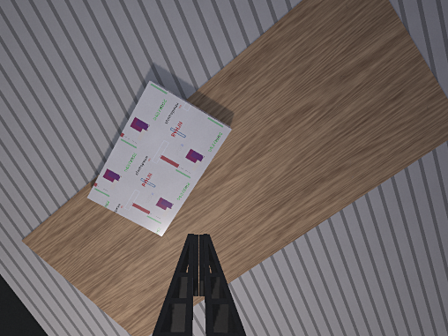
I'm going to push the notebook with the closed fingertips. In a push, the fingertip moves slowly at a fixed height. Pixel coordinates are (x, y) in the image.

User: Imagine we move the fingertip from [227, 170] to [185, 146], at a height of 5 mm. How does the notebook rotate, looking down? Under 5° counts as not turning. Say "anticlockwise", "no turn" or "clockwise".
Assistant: anticlockwise
